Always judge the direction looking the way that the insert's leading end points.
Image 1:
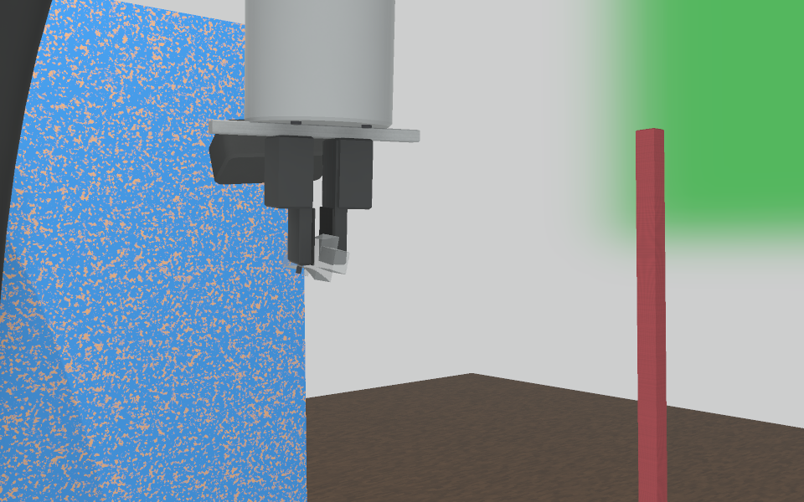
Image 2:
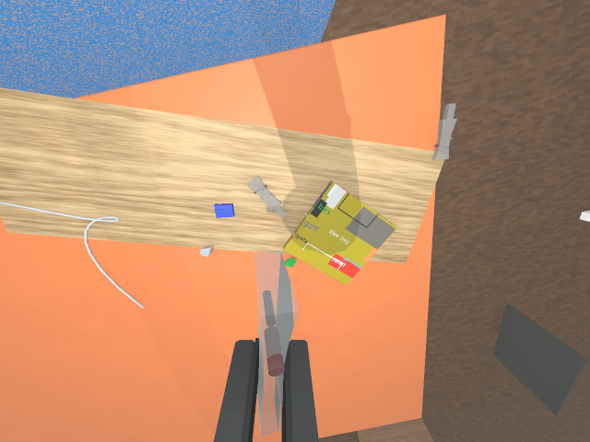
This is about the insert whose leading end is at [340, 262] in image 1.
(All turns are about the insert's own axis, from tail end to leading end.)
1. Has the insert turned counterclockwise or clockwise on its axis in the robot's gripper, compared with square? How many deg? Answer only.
Counterclockwise, 10°
